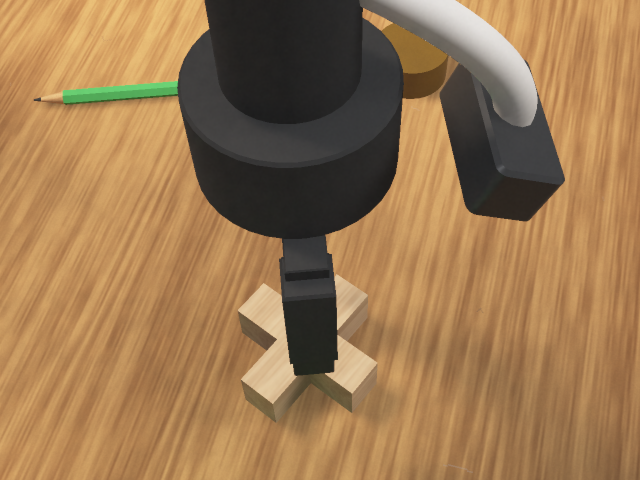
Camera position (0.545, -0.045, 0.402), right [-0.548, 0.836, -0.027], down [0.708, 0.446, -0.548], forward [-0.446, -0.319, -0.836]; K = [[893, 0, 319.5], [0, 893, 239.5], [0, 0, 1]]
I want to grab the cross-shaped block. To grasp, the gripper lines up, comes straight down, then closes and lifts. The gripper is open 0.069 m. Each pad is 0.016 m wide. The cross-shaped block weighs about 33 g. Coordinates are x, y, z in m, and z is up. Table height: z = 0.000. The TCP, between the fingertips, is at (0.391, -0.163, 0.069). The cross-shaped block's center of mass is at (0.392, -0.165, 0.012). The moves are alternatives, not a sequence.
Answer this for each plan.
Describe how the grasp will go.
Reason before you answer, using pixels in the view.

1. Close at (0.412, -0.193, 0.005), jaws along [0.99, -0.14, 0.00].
Open fingertips: (187, 405) and (284, 308)
Their height above the table: 0.005 m
Way in: clear.
The fingers overlap it by 0.018 m from their tips.
Width at the pads: 0.023 m
Once gripped, the pads press on it head-on.
Weight: about 33 g
Center of mass: (307, 347), 0.026 m horizontally from the middle of where it's gripped
The pads can hold that.
Answer: It's held firmly, and lifts cleanly.

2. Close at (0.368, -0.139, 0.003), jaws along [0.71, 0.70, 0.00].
Open fingertips: (362, 283) and (394, 406)
Their height above the table: 0.003 m
Way in: clear.
The fingers overlap it by 0.020 m from their tips.
They meet a corner or a slope.
That's too steep for friction to hold.
Answer: It slips out as the fingers close.

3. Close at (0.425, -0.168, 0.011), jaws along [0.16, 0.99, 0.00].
Open fingertips: (211, 353) and (316, 444)
Their height above the table: 0.011 m
Way in: clear.
The fingers overlap it by 0.013 m from their tips.
Width at the pads: 0.019 m
Once gripped, the pads press on it head-on.
Weight: about 33 g
Center of mass: (307, 347), 0.032 m horizontally from the middle of where it's gripped
The pads can hold that.
Answer: It's held firmly, and lifts cleanly.

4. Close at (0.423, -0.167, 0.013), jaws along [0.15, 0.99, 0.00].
Open fingertips: (214, 350) and (320, 440)
Their height above the table: 0.013 m
Way in: clear.
The fingers overlap it by 0.011 m from their tips.
Width at the pads: 0.019 m
Once gripped, the pads press on it head-on.
Weight: about 33 g
Center of mass: (307, 347), 0.031 m horizontally from the middle of where it's gripped
The pads can hold that.
Answer: It's held firmly, and lifts cleanly.
